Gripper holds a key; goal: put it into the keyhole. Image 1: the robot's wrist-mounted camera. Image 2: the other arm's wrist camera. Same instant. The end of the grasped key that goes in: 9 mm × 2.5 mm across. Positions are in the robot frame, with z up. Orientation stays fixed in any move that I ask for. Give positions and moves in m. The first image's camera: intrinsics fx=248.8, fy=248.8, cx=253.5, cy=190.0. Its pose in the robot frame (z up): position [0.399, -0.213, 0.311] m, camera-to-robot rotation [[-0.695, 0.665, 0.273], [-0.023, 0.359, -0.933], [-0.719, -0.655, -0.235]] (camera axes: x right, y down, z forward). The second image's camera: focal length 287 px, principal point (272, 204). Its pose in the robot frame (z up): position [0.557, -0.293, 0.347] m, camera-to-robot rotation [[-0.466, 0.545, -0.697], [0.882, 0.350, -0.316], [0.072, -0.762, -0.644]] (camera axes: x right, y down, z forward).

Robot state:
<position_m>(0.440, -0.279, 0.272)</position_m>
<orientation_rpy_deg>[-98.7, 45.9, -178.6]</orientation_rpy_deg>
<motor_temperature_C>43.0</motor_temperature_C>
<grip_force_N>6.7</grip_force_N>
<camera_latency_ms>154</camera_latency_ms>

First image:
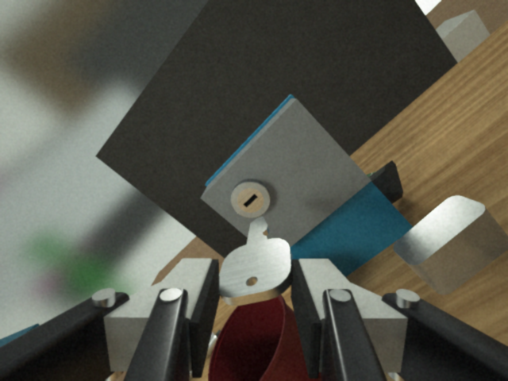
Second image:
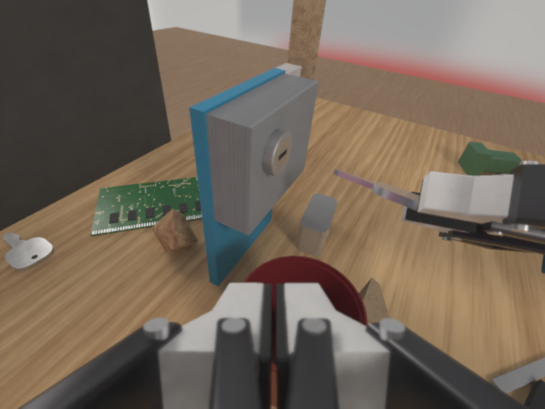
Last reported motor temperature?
43.0 C
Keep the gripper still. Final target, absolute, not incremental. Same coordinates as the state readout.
(0.440, -0.279, 0.272)
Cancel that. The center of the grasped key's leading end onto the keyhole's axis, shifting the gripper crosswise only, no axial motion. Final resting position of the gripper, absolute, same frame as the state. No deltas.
(0.445, -0.279, 0.275)
